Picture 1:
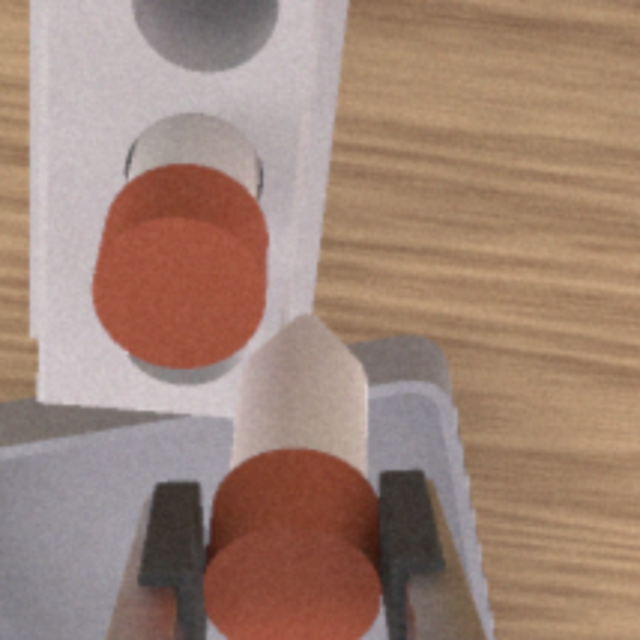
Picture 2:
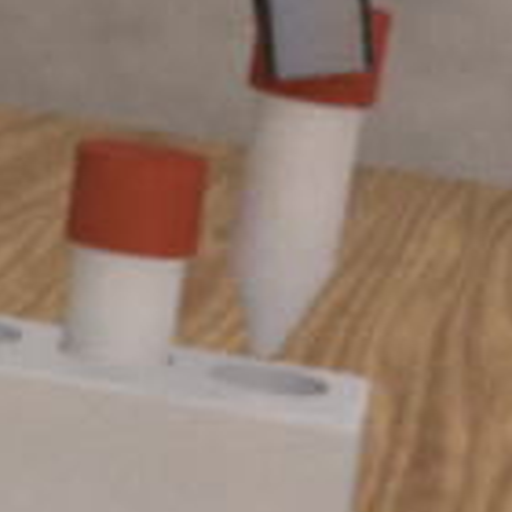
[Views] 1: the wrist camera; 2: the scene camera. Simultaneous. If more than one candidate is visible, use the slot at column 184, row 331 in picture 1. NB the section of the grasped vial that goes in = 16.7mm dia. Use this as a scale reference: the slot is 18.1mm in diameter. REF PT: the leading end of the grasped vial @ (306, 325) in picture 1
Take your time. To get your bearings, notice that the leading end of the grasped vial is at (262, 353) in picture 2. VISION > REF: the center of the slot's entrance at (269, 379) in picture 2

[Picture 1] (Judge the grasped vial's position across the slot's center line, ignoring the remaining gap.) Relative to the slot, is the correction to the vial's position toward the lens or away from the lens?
Away from the lens

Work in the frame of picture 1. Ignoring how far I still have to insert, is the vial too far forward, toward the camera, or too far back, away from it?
It's too far forward.

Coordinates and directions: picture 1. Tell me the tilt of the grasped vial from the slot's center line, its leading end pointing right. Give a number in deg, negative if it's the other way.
1.7

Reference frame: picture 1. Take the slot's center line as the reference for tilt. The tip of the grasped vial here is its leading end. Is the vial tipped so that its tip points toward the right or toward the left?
Its tip points toward the right.

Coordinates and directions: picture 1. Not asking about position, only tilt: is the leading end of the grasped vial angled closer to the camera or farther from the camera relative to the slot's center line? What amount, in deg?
Closer, 1.9°
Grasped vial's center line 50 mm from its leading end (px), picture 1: (293, 561)
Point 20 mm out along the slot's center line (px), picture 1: (174, 411)
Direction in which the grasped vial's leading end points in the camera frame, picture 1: [0.01, -0.60, 0.80]
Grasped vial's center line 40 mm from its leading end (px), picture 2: (308, 104)
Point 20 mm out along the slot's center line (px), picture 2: (288, 249)
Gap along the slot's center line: 0 mm
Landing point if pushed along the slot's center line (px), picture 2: (262, 354)
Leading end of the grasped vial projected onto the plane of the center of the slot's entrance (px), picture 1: (306, 325)
